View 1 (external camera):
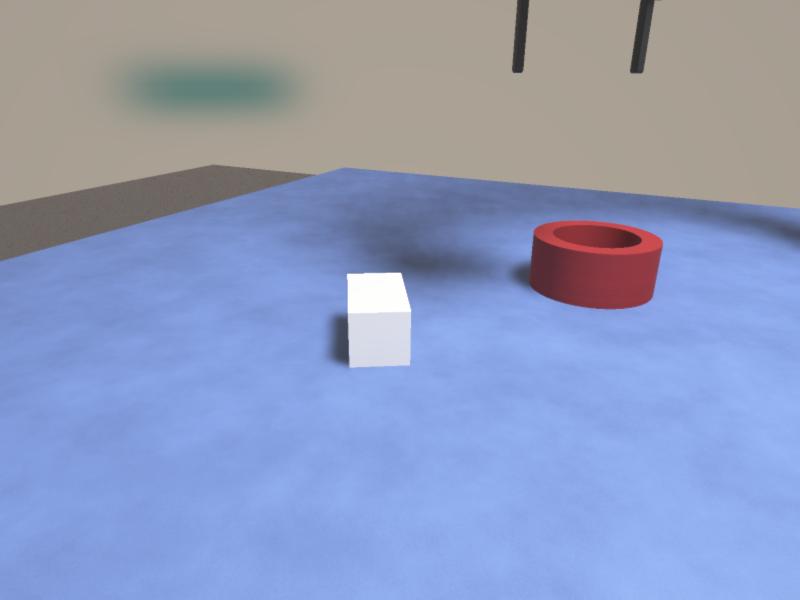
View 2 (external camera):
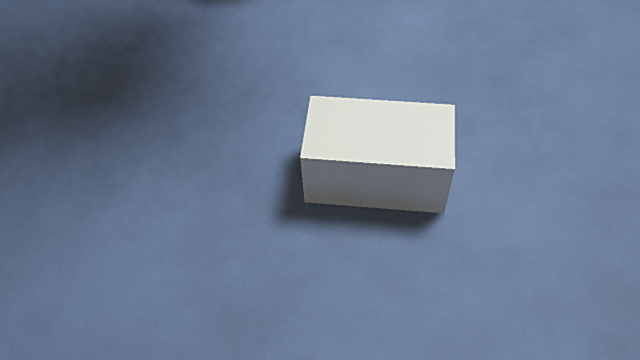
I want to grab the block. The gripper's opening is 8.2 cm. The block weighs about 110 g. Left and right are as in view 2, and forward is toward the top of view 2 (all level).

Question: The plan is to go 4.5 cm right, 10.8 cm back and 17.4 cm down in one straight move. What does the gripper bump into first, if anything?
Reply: The block
